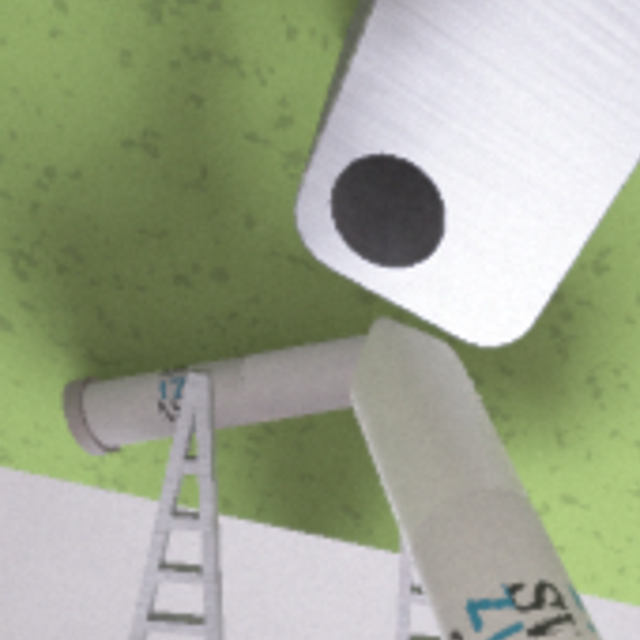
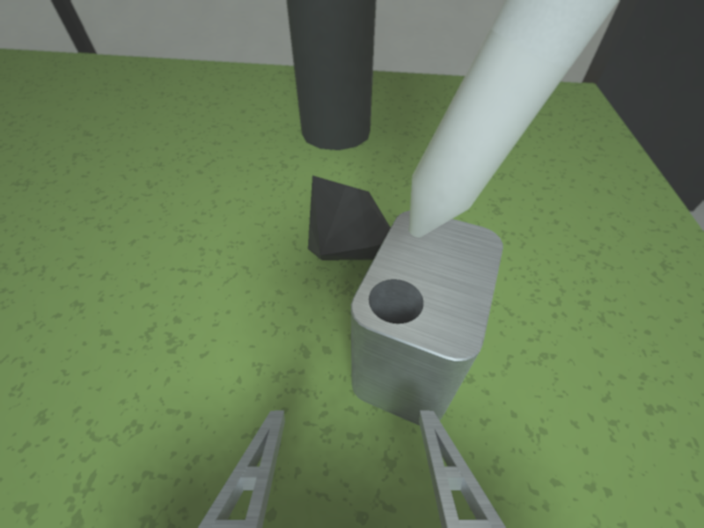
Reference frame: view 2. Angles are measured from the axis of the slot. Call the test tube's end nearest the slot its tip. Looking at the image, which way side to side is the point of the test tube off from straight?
Left
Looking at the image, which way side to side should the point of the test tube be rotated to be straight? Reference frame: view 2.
Right
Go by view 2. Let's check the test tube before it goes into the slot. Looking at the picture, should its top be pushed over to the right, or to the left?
Left
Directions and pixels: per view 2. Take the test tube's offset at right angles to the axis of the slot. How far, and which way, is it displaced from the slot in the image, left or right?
3 mm right
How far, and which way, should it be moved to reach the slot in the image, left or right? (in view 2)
3 mm left
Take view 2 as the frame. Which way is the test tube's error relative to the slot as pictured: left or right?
Right
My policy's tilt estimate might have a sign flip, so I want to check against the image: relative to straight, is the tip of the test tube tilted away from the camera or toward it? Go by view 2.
The tip is tilted toward the camera.
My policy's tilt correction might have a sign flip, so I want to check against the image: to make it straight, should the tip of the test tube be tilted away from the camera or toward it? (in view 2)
The tip should be tilted away from the camera.
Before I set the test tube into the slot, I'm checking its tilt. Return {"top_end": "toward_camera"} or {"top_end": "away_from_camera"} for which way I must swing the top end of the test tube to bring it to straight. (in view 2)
{"top_end": "toward_camera"}
